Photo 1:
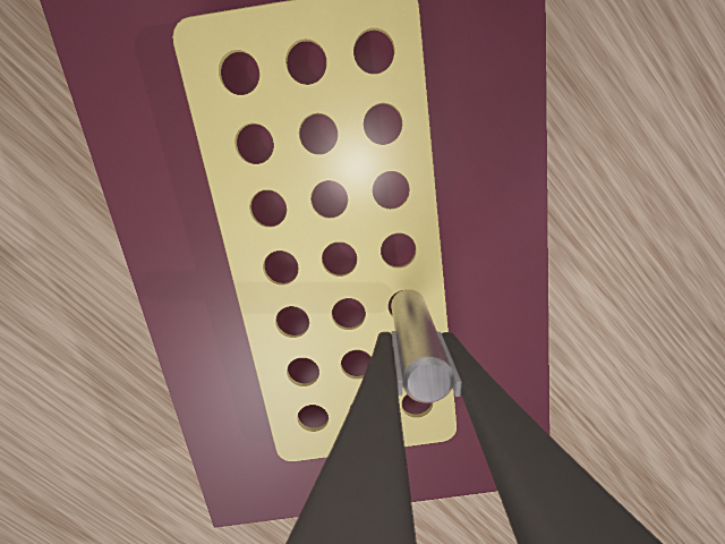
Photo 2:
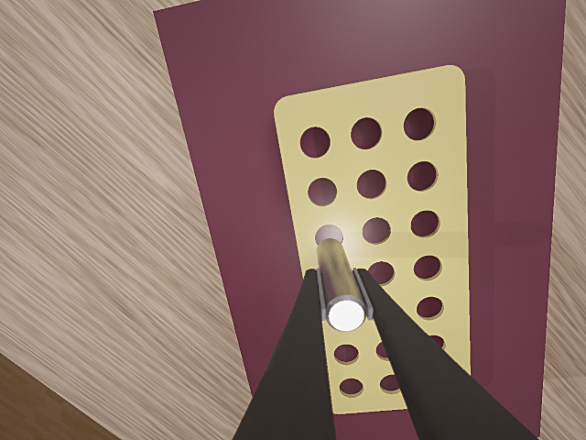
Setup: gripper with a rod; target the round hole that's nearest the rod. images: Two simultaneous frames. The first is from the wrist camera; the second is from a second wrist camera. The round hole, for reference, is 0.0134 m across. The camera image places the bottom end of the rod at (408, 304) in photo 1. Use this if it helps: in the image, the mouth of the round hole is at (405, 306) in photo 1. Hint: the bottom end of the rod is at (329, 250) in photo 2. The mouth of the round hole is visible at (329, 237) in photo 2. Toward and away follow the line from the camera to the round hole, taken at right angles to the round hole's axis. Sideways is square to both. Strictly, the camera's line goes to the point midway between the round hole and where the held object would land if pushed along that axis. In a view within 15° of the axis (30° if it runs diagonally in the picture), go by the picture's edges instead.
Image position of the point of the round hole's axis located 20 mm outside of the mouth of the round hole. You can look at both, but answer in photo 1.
(412, 327)
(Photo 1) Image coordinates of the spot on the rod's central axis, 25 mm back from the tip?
(415, 334)
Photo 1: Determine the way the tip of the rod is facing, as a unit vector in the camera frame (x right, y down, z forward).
[0.02, -0.28, 0.96]
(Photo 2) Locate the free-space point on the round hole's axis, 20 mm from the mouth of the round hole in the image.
(331, 254)
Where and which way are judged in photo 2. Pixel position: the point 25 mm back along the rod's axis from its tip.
(336, 275)
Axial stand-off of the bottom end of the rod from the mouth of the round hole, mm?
7.2 mm
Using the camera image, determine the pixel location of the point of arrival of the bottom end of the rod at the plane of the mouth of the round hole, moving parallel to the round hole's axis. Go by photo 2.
(328, 244)
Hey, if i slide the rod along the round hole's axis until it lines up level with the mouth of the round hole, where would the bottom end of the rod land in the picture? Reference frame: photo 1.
(405, 297)
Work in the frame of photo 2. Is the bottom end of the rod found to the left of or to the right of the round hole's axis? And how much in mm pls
0.6 mm left
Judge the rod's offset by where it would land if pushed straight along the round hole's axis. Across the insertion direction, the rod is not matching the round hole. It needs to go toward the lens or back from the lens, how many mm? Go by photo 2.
Toward the lens, 3.4 mm.
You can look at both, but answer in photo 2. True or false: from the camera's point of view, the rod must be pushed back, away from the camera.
False
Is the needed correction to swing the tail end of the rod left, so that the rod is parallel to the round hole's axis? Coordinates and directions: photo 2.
Yes
